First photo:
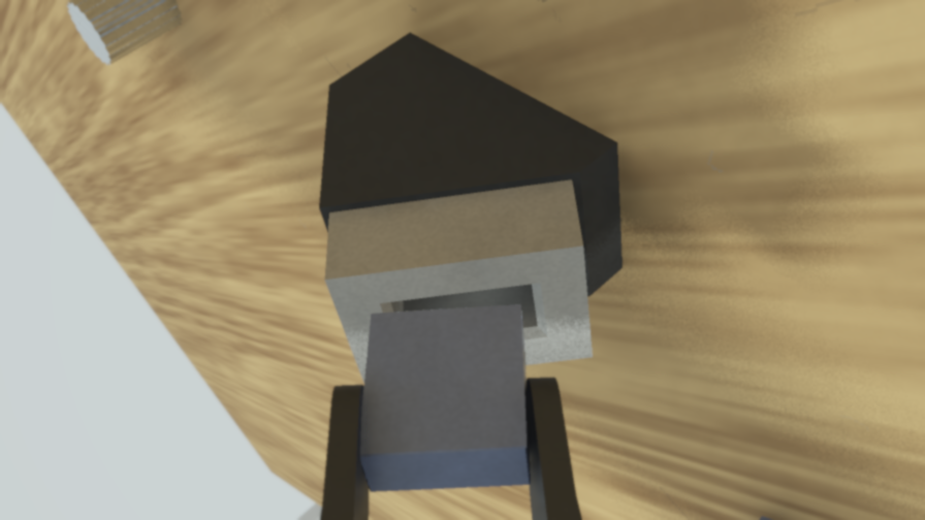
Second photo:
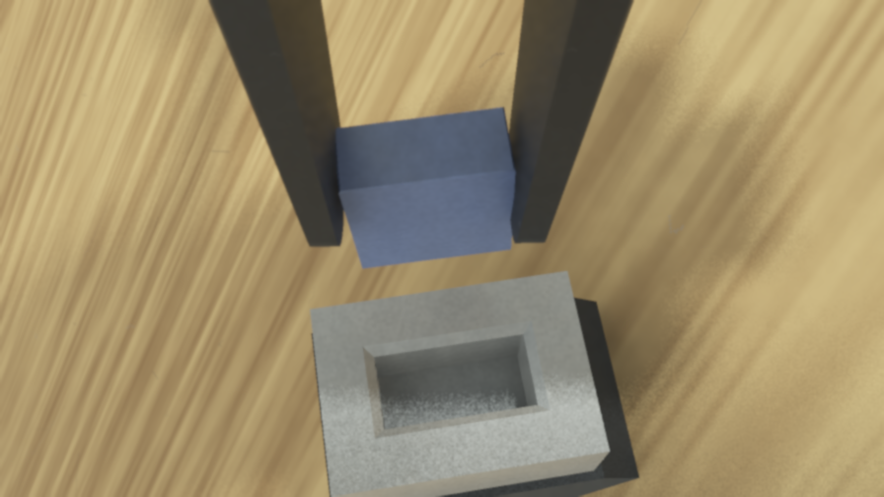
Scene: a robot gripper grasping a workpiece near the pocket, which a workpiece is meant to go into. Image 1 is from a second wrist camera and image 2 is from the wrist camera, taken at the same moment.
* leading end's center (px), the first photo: x=449, y=328
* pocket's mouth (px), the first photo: x=465, y=320
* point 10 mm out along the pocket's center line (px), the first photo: x=468, y=373
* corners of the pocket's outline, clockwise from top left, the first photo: x=390, y=307, x=532, y=289, x=538, y=332, x=403, y=349
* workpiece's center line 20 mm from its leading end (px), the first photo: x=446, y=459
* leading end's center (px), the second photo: x=433, y=230
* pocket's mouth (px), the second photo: x=455, y=378
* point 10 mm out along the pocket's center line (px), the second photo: x=456, y=356
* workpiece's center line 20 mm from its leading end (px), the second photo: x=423, y=155
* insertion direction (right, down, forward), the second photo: [-0.01, 0.40, 0.91]
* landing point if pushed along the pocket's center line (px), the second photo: x=433, y=272
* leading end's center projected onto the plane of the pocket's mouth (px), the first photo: x=446, y=249
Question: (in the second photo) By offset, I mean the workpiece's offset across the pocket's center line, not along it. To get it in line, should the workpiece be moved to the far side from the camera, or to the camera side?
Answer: To the camera side, 16 mm.
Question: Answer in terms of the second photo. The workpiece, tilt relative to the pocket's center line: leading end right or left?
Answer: right
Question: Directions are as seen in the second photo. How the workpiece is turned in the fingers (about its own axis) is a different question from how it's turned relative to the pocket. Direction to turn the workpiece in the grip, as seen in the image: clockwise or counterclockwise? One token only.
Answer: clockwise
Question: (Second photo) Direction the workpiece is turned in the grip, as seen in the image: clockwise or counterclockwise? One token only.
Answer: counterclockwise
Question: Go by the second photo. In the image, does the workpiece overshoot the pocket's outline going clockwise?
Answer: Yes.
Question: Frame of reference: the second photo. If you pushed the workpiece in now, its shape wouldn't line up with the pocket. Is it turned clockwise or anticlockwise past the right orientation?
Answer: It's turned clockwise past it.
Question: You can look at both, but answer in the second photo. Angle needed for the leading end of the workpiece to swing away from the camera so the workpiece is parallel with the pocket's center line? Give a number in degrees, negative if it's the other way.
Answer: 0
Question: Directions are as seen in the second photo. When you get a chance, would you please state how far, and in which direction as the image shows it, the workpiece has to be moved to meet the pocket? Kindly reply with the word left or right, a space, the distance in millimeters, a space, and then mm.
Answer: right 4 mm
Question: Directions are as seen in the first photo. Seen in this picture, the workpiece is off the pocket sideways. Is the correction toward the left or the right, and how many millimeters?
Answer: Toward the right, 2 mm
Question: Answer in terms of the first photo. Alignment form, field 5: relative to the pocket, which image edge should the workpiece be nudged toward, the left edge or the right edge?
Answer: Right edge
